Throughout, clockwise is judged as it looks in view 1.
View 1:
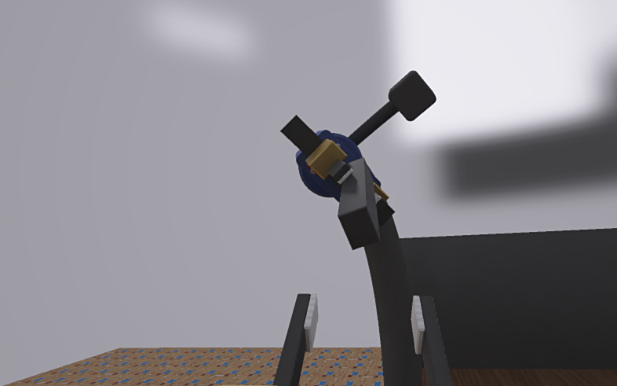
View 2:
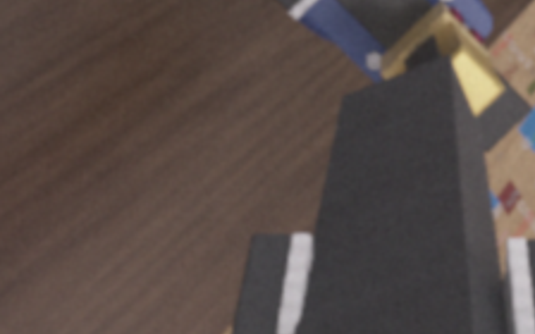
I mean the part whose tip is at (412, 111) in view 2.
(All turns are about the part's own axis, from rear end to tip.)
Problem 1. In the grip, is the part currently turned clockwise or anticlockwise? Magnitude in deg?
Clockwise, 23.4°

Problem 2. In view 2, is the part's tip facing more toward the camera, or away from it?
Away
